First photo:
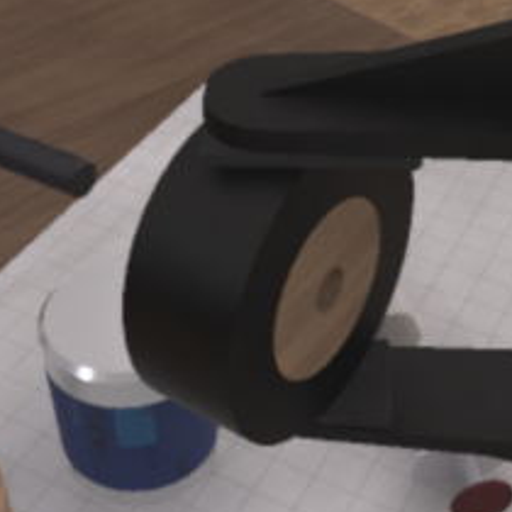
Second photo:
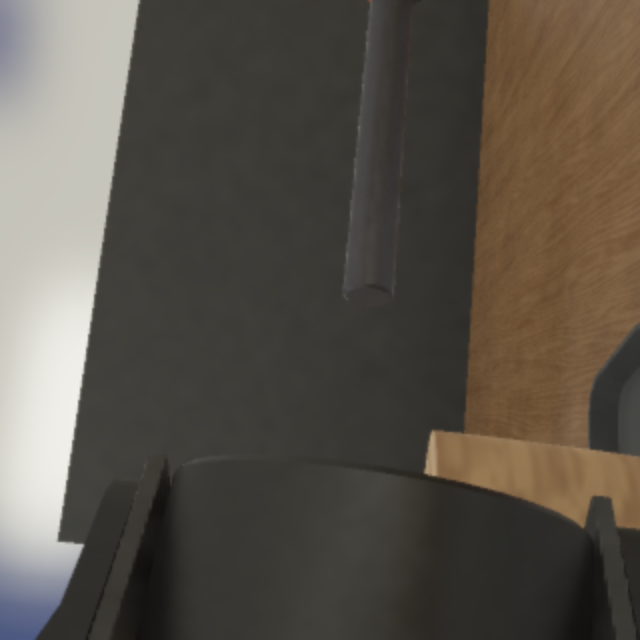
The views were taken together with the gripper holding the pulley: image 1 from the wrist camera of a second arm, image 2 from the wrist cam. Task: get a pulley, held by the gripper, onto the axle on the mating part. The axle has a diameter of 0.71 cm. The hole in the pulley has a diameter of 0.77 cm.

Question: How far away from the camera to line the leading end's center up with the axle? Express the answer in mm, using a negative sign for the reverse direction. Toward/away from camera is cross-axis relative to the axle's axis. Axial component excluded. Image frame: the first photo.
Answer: -2.7

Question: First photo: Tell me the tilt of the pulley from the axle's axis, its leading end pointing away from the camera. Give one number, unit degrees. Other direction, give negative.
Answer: 5
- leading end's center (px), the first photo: x=225, y=248
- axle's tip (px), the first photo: x=85, y=180
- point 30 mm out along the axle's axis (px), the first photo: x=232, y=237
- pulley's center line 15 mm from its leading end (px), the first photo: x=303, y=280
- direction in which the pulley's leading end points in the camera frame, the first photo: [-0.77, -0.35, 0.54]
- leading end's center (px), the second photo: x=378, y=508
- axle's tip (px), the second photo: x=368, y=297
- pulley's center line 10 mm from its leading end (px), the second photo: x=367, y=596
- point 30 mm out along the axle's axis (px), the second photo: x=350, y=520
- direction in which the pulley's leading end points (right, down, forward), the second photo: [0.16, -0.87, 0.47]
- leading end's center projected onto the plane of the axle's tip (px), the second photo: x=392, y=298
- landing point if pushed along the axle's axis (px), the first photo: x=89, y=194

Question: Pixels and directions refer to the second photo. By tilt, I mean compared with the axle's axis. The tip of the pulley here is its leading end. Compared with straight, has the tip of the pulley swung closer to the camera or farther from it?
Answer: closer

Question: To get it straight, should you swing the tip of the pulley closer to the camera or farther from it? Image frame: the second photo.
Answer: farther

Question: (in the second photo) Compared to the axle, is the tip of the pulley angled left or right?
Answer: Right.

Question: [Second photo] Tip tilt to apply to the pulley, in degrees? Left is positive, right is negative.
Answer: +4°
